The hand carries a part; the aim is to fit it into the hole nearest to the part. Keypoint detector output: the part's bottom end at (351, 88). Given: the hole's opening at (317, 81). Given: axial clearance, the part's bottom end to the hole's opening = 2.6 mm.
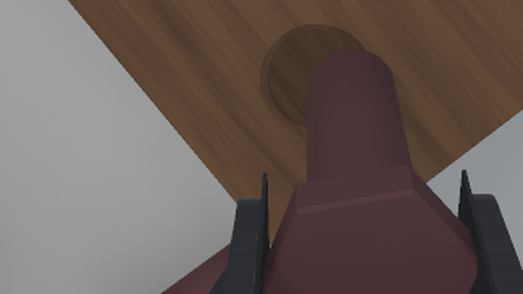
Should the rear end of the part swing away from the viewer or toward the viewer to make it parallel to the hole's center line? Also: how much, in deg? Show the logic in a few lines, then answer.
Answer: If it were straight, the part would be seen about 19° from end-on
It's seen about 29° from end-on
Its rear end leans 29 - 19 = 10° away from the viewer, so its tip points toward the viewer
So: 10° toward

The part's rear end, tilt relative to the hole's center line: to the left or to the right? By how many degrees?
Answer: 7° right

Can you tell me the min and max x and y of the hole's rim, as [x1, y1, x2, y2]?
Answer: [266, 30, 369, 131]

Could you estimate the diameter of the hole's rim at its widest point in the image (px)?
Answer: 103

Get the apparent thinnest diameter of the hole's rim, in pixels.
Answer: 100

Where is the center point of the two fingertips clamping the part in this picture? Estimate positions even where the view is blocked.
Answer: (363, 216)

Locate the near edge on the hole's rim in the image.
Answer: (328, 32)

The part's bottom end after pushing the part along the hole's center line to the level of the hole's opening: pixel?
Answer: (351, 84)

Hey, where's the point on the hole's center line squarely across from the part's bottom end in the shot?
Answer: (316, 85)

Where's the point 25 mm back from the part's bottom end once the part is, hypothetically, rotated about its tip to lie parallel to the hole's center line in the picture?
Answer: (343, 139)

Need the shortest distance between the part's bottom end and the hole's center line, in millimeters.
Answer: 6.6
